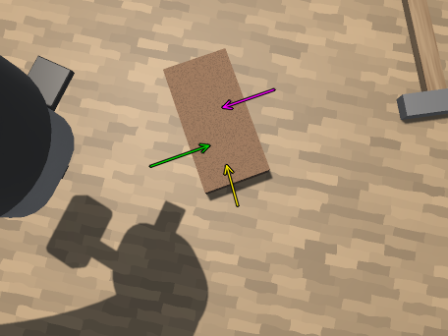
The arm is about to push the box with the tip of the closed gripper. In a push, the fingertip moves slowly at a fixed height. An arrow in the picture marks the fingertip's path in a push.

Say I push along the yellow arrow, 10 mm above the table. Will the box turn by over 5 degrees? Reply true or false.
false

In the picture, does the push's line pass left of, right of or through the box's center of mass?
Through it

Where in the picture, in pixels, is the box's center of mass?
(215, 121)

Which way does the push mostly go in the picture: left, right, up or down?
up

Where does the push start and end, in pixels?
From (237, 205) to (226, 165)
